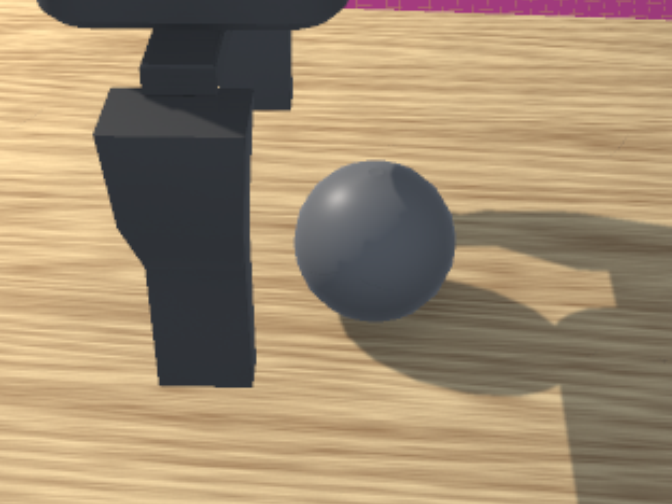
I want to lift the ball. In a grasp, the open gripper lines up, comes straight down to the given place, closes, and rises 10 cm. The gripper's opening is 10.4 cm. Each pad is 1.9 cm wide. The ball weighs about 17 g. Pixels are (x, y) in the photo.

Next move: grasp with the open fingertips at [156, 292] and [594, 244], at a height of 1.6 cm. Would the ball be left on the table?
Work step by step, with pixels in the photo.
Way in: clear.
The fingers overlap it by 2.2 cm from their tips.
Width at the pads: 3.7 cm
Once gripped, the pads press on it head-on.
Weight: about 17 g
Center of mass: [374, 241], 0.8 cm horizontally from the middle of where it's gripped
The pads can hold that.
Answer: No
